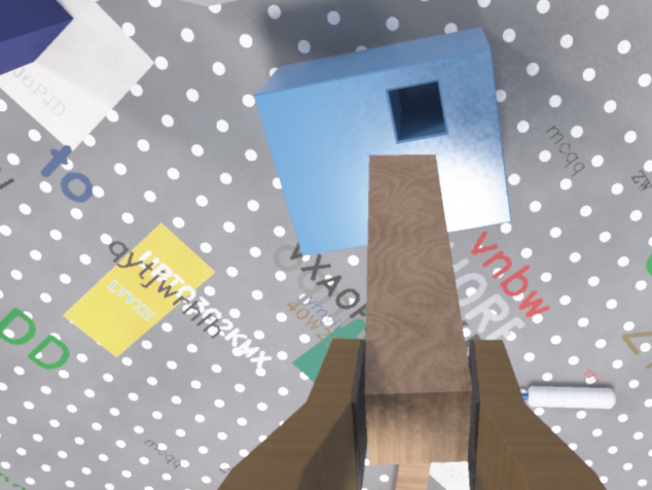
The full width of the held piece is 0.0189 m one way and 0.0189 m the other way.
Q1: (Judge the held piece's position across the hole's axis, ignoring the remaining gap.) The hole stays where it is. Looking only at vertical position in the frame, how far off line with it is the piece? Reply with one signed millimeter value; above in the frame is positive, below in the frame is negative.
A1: -1.1 mm
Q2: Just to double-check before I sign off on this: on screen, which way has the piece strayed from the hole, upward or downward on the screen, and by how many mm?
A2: Downward, 1.1 mm
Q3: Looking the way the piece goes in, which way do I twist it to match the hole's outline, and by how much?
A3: Counterclockwise, 10.7°
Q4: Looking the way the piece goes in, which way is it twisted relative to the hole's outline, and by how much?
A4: Clockwise, 10.7°
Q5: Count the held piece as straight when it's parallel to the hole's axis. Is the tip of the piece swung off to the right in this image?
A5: No.
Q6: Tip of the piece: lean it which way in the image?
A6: Right
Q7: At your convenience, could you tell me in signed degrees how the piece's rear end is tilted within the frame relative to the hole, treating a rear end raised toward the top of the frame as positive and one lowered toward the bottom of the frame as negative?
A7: -7.4°
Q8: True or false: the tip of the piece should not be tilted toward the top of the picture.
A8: True
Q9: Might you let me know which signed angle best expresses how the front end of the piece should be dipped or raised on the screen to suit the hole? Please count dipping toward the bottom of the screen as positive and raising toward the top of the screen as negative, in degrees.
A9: +7.4°
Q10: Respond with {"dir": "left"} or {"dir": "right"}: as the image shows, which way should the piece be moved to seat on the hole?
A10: {"dir": "right"}
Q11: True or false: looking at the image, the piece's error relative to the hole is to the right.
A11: False
